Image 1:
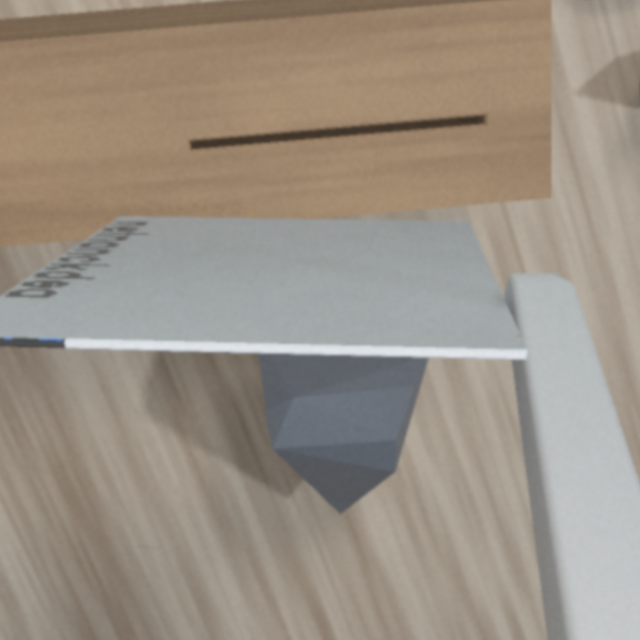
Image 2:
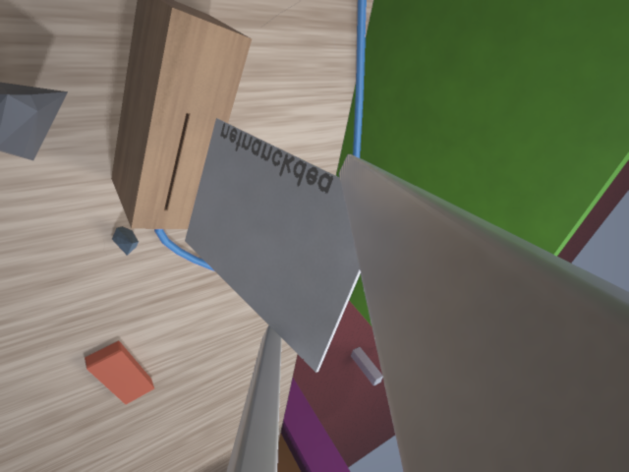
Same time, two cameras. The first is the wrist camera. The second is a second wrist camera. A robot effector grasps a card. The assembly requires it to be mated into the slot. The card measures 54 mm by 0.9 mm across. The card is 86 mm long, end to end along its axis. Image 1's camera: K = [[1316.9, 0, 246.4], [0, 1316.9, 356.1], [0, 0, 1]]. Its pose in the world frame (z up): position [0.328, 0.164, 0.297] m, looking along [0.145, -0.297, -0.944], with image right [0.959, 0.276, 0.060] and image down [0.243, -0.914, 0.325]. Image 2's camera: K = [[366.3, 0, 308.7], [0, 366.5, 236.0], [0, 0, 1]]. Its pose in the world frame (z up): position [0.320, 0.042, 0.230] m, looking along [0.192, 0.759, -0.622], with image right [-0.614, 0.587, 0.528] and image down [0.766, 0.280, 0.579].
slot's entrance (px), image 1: (338, 132)
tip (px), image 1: (292, 221)
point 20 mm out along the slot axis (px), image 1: (353, 152)
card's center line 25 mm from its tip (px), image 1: (279, 246)
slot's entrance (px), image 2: (176, 165)
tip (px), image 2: (200, 182)
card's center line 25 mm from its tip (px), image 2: (232, 206)
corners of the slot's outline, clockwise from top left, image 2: (186, 114), (189, 115), (167, 209), (164, 209)
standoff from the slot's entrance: 43 mm
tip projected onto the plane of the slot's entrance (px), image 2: (170, 139)
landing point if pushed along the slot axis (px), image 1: (270, 169)

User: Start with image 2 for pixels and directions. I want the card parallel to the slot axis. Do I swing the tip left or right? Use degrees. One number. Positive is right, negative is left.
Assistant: 9

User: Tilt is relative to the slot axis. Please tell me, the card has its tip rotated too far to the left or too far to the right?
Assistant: Too far to the left.

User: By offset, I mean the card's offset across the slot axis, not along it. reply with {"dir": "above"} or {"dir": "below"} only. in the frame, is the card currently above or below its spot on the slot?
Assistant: {"dir": "above"}

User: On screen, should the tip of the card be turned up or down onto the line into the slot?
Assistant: up

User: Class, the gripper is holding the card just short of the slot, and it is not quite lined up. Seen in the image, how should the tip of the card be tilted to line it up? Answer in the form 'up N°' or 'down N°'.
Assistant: up 5°

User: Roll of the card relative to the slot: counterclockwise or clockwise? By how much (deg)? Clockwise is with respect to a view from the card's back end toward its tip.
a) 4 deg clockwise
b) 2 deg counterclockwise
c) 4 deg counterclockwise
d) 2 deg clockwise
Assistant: a
